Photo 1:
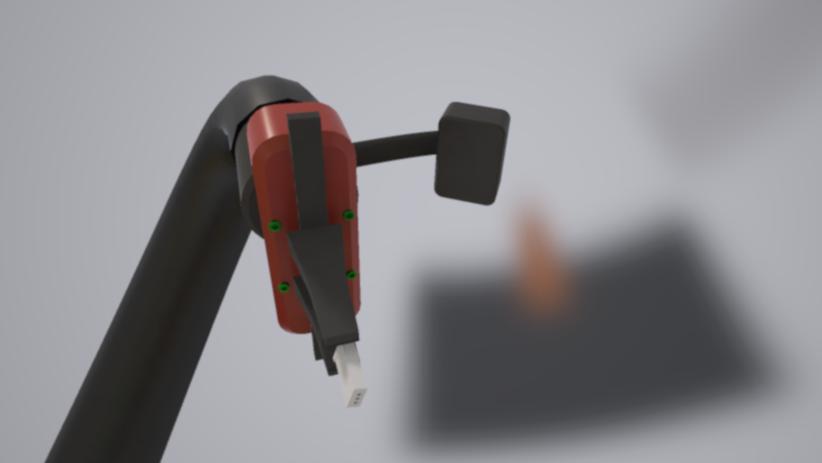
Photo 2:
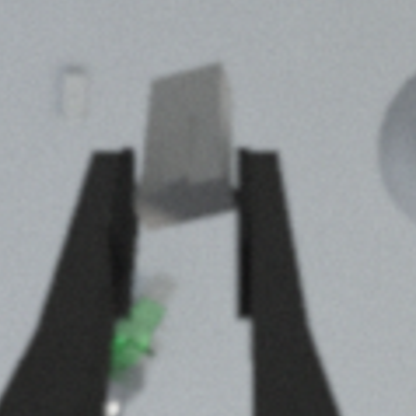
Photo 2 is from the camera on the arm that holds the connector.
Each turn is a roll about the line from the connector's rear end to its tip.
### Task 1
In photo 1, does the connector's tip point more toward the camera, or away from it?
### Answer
toward

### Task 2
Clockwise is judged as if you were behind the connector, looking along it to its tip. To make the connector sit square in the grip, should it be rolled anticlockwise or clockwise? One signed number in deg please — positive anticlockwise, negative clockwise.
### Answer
-18
